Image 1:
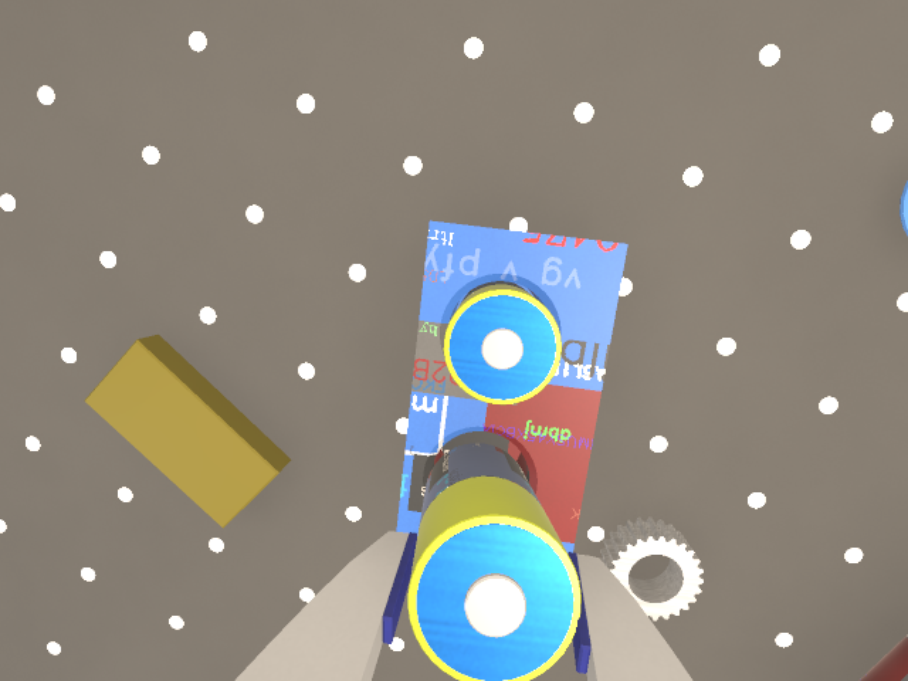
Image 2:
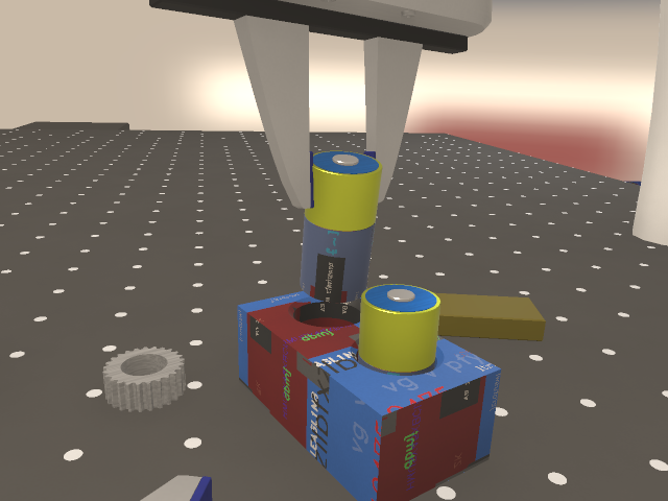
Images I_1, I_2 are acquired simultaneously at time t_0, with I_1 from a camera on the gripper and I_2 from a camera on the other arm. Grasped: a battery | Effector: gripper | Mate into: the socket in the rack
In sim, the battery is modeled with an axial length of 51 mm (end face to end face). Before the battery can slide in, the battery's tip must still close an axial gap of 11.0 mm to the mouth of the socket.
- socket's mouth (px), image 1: x=479, y=481
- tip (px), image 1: x=476, y=494
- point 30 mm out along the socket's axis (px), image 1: x=477, y=544
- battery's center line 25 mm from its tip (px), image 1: x=483, y=534
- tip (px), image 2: x=333, y=285
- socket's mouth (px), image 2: x=328, y=310
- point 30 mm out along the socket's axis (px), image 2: x=330, y=237
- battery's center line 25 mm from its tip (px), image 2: x=339, y=227
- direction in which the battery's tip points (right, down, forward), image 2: [-0.08, 0.88, 0.47]
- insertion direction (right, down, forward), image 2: [-0.03, 0.95, 0.31]
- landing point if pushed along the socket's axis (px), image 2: x=332, y=311
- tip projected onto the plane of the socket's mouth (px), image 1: x=477, y=474
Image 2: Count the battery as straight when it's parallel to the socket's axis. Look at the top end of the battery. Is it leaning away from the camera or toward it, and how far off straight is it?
Toward the camera, 10 degrees
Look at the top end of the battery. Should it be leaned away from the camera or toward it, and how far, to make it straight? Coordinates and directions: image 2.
Away from the camera, 10 degrees
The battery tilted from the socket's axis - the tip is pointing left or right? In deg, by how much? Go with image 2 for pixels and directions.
3° left
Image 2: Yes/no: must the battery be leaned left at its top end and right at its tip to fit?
yes
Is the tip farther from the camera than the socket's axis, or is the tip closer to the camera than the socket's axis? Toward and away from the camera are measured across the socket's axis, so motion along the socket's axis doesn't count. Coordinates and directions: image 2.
closer
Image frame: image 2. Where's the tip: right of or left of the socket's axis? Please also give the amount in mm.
1.7 mm right
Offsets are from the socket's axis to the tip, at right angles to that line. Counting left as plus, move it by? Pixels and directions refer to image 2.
1.7 mm
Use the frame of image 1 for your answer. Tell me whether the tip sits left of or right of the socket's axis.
left
